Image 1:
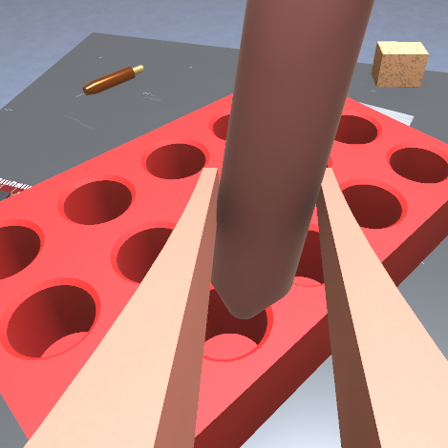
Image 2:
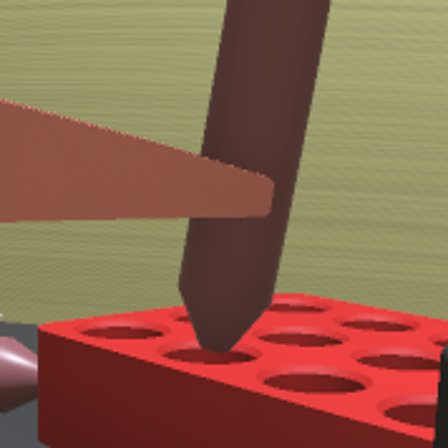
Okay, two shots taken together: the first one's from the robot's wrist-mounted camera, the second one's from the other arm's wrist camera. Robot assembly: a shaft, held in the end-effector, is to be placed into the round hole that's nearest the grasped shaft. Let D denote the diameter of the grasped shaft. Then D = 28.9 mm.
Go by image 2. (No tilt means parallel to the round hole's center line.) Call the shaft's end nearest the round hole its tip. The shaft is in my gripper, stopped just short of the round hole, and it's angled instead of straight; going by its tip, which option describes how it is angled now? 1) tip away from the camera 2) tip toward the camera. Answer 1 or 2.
1
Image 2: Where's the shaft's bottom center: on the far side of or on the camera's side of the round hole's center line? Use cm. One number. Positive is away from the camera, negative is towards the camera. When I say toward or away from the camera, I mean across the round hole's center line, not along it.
-0.59
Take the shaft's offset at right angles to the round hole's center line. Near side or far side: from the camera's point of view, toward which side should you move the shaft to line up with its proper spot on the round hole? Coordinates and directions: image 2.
Far side
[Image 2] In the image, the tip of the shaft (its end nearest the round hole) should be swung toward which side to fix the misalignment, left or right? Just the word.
right
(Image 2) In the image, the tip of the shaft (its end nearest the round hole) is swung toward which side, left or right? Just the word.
left
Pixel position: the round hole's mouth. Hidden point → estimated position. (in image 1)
(225, 317)
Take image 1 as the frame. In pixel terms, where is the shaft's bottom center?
(242, 308)
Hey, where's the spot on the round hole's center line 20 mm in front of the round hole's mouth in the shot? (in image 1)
(223, 282)
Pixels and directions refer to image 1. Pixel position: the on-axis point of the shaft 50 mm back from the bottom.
(268, 190)
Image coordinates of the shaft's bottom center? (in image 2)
(214, 345)
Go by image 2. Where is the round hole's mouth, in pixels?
(209, 351)
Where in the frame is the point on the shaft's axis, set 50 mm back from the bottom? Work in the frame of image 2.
(244, 187)
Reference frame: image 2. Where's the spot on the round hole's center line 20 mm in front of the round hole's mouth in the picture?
(211, 288)
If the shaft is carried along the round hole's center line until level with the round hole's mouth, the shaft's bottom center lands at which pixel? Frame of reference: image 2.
(214, 356)
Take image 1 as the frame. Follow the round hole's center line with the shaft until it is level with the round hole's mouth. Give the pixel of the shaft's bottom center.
(242, 313)
